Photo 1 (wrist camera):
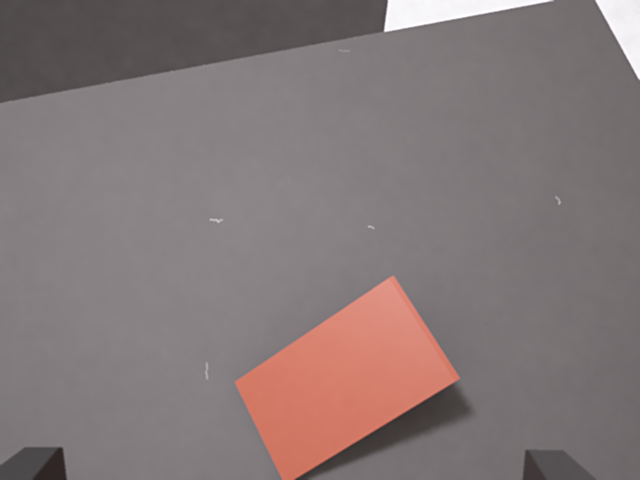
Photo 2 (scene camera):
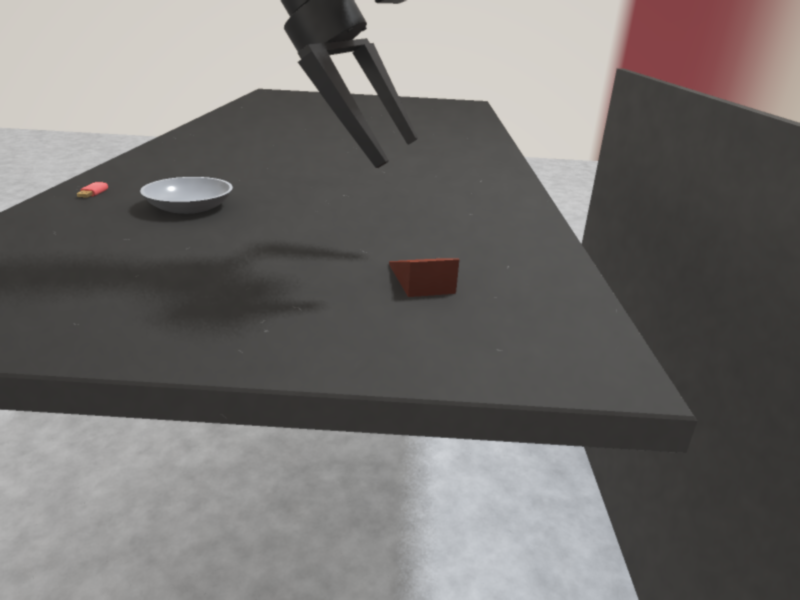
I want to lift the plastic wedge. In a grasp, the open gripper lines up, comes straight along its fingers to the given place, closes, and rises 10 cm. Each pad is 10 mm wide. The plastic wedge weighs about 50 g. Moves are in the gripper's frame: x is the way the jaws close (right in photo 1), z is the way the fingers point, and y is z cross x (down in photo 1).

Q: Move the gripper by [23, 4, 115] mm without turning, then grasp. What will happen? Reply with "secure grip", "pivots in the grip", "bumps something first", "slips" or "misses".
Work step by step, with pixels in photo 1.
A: Open fingertips: [254, 296] and [477, 296]
Their height above the table: 12 mm
Way in: clear.
The fingers overlap it by 28 mm from their tips.
They meet a corner or a slope.
That's too steep for friction to hold.
Answer: slips

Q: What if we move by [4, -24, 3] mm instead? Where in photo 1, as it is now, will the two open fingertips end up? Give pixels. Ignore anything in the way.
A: [80, 345] and [548, 346]
